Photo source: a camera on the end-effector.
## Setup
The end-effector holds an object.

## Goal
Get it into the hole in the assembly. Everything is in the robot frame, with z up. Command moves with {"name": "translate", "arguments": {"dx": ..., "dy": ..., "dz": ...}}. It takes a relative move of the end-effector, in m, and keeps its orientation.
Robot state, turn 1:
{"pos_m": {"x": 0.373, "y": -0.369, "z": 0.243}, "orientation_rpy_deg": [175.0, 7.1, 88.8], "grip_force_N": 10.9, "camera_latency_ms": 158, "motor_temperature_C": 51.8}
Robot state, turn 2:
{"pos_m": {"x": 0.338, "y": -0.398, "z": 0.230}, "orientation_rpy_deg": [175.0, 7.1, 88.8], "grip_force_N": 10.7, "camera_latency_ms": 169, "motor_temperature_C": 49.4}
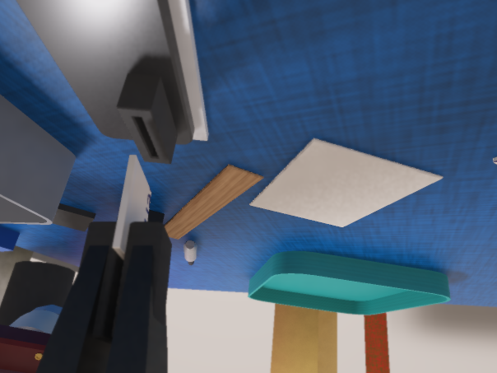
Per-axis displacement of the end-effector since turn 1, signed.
{"x": -0.035, "y": -0.029, "z": -0.013}
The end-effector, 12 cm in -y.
{"name": "translate", "arguments": {"dx": 0.000, "dy": -0.120, "dz": 0.000}}
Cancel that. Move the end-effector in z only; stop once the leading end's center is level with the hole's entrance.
{"name": "translate", "arguments": {"dx": 0.000, "dy": 0.000, "dz": -0.010}}
